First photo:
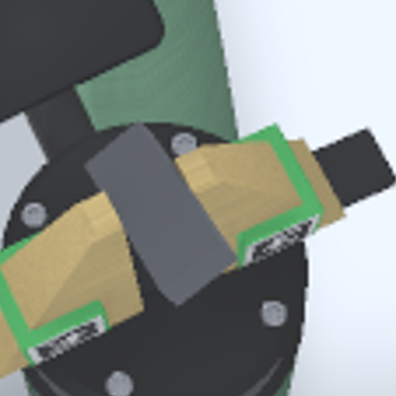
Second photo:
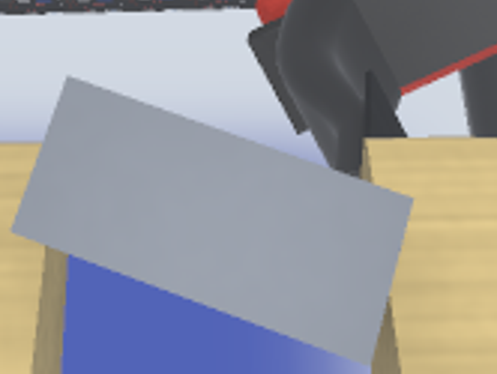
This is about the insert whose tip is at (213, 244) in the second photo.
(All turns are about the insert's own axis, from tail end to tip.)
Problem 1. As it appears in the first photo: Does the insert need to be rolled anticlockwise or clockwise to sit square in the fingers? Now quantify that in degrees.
20° clockwise
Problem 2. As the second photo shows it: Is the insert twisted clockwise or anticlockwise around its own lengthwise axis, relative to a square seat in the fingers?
clockwise
